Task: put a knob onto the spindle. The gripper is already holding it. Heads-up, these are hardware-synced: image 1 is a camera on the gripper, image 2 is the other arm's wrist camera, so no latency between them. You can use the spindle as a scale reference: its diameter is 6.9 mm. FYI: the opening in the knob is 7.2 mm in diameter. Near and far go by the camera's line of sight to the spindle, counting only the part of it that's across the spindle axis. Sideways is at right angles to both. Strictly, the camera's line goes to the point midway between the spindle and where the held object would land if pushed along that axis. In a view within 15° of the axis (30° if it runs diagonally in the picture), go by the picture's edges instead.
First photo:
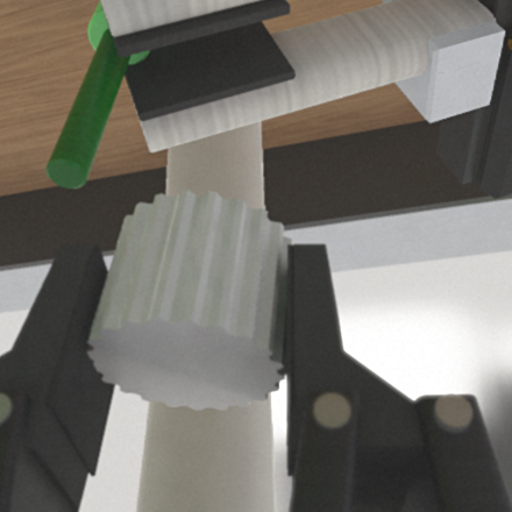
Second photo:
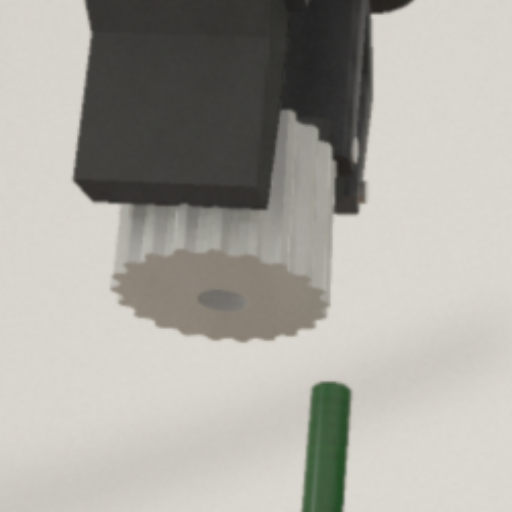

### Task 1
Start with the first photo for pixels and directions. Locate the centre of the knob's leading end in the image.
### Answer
(208, 248)
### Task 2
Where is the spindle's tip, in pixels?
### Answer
(65, 176)
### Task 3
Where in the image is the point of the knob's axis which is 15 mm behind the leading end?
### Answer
(195, 320)
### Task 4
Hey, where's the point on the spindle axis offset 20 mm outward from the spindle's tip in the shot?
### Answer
(29, 268)
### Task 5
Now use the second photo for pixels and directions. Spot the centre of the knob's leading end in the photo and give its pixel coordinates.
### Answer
(222, 300)
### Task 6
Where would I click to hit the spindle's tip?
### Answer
(331, 386)
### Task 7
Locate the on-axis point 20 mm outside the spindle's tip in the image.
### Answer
(340, 277)
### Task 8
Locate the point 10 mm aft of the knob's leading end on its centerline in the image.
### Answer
(227, 239)
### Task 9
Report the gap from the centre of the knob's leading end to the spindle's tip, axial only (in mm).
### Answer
5.1 mm
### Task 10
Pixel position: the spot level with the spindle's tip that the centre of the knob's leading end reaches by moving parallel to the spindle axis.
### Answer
(219, 333)
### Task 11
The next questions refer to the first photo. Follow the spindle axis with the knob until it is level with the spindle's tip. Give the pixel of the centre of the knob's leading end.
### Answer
(211, 227)
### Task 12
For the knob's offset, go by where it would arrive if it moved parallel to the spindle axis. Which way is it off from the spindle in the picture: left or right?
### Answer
Right
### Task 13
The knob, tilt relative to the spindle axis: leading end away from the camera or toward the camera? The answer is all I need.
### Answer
Toward
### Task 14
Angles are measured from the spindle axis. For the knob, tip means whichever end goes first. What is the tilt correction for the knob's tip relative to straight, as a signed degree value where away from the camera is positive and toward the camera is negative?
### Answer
+3°
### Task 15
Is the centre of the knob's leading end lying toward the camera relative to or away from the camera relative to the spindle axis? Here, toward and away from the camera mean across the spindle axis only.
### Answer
Away
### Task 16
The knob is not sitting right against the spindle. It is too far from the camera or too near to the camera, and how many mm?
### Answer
Too far from the camera, by 3.4 mm.
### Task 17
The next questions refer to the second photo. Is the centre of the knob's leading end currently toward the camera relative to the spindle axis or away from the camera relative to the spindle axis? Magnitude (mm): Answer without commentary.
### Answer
Toward, 20.0 mm
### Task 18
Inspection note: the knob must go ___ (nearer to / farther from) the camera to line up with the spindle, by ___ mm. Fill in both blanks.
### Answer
Farther from, 20.0 mm
